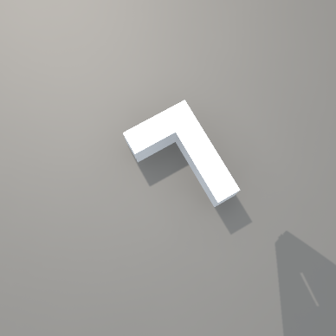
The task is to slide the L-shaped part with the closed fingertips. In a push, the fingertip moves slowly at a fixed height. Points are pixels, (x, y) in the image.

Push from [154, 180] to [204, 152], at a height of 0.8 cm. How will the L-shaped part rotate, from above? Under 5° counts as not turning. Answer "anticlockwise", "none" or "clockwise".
anticlockwise
